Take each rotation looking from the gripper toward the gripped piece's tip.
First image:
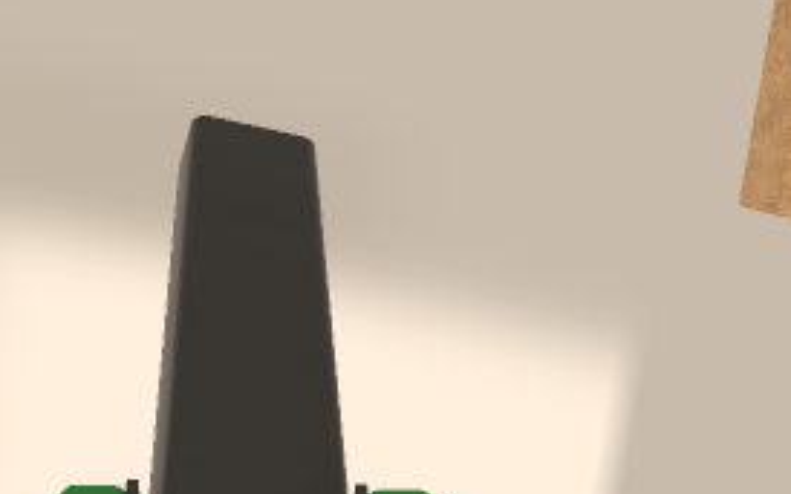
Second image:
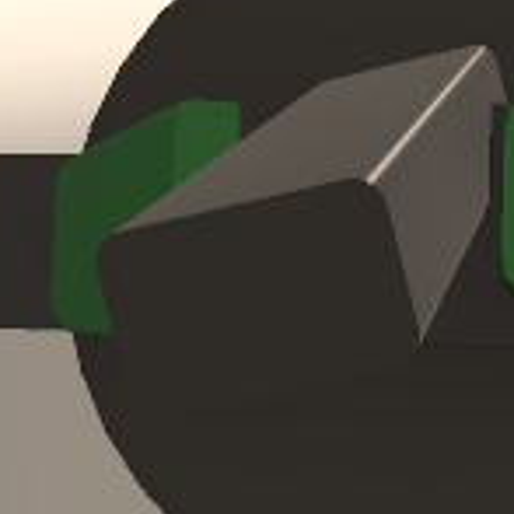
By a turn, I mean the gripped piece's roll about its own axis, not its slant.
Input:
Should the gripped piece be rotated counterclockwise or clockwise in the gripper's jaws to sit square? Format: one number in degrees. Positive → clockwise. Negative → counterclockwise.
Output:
-14.5
